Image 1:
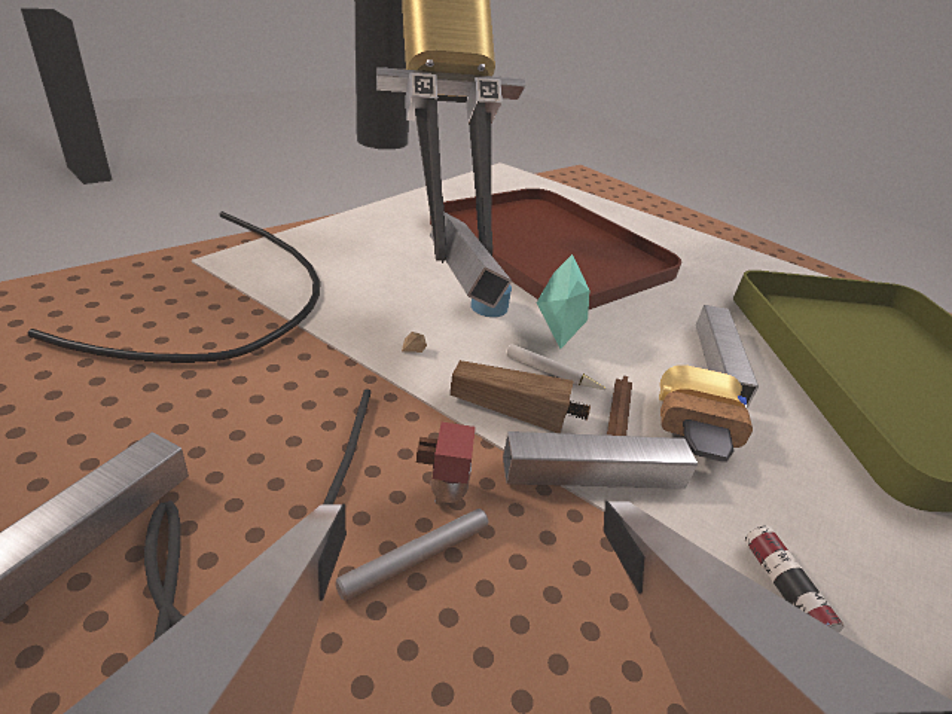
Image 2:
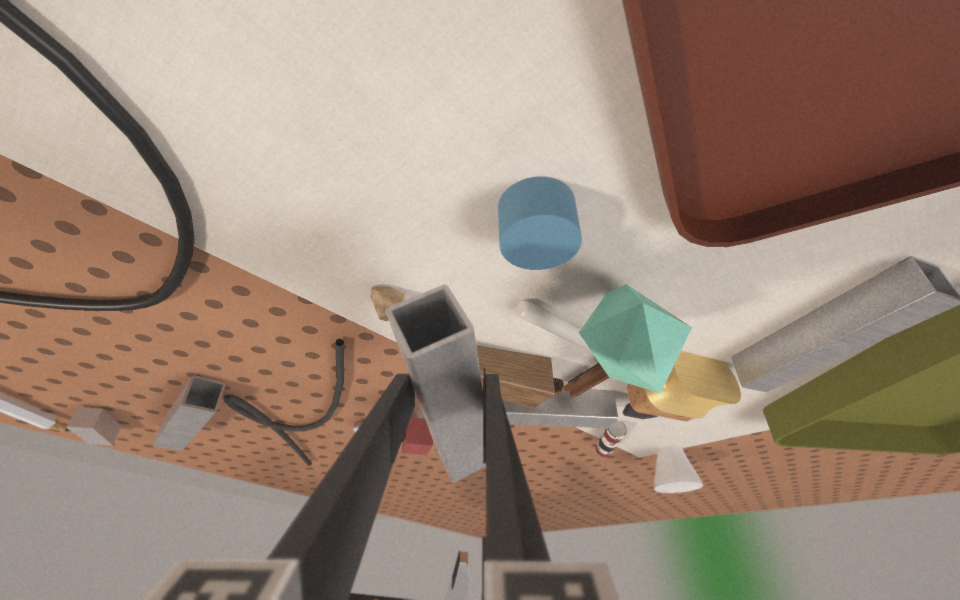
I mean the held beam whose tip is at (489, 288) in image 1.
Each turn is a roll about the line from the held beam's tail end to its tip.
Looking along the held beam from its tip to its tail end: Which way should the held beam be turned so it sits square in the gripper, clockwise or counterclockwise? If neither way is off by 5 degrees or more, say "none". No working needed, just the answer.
Counterclockwise
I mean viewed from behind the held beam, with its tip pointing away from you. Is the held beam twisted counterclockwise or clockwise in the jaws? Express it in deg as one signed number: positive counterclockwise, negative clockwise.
+27
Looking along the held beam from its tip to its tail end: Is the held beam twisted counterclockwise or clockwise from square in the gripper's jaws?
Clockwise
